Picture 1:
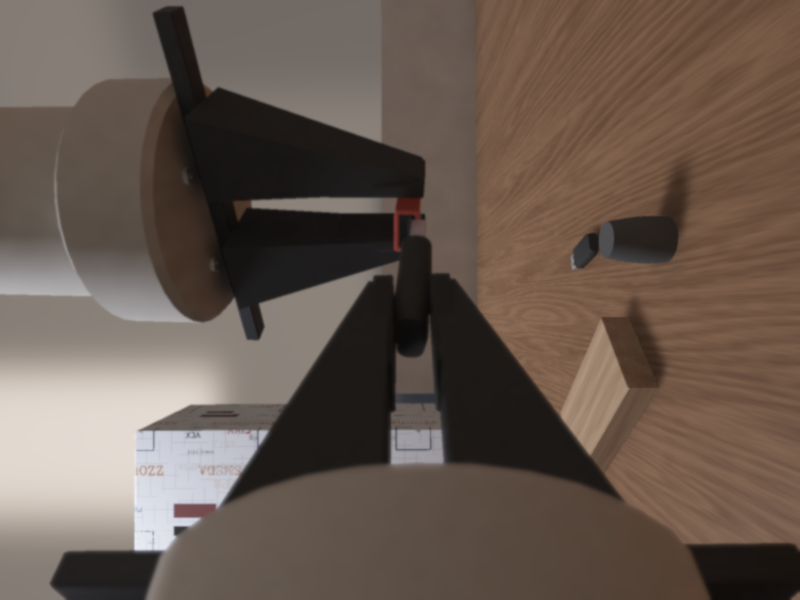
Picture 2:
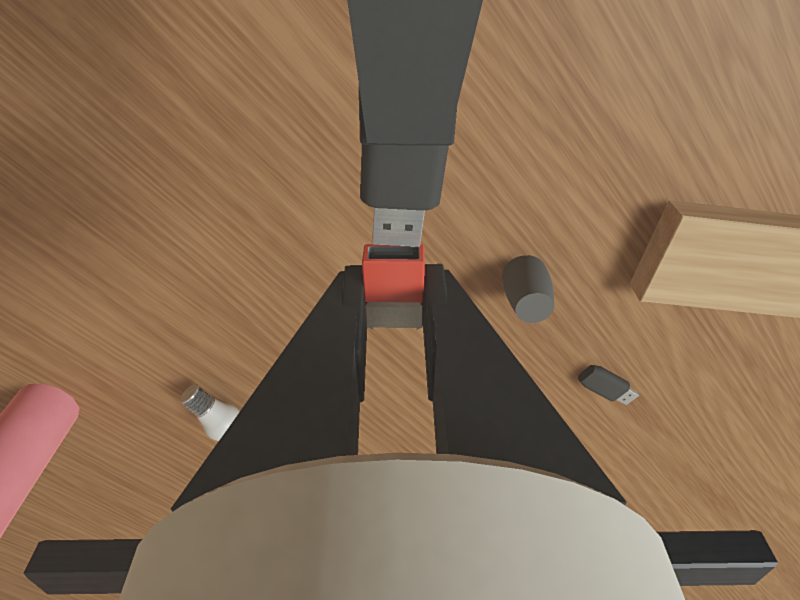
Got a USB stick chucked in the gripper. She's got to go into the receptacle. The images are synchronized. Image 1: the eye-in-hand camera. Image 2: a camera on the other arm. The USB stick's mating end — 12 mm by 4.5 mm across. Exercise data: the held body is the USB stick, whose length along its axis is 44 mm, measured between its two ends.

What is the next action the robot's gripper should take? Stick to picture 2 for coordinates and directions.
Tilt the USB stick's rear end 5.1 deg left, pivoting on its leading end. Roll it 3.0 deg clockwise, as seen from its rear end. Move the USB stick 0.0006 m left and 0.0041 m to the near side. Then slide it straight in.

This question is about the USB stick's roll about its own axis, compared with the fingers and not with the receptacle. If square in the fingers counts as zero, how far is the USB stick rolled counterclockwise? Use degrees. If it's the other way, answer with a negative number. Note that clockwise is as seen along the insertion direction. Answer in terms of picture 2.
0.3
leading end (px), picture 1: [419, 234]
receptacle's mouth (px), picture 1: [406, 232]
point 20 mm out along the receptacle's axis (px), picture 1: [402, 268]
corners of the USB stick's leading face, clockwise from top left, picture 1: [411, 219], [426, 219], [426, 249], [412, 249]
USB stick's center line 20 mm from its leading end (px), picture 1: [415, 276]
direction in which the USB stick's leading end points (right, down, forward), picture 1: [0.09, -0.69, 0.72]
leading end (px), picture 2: [395, 240]
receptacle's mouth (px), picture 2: [393, 252]
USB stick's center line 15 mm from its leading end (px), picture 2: [400, 188]
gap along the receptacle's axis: 0.0007 m
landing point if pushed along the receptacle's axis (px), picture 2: [395, 242]
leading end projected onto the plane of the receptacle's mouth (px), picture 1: [419, 233]
